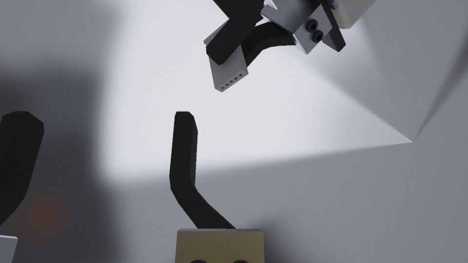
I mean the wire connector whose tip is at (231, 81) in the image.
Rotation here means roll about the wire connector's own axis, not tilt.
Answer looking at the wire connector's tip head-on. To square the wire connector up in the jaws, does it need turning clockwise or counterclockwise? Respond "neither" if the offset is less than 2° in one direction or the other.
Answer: Clockwise
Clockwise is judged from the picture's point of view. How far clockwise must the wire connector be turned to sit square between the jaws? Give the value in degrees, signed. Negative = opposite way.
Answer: 7
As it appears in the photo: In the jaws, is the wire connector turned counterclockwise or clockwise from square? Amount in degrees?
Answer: 7° counterclockwise
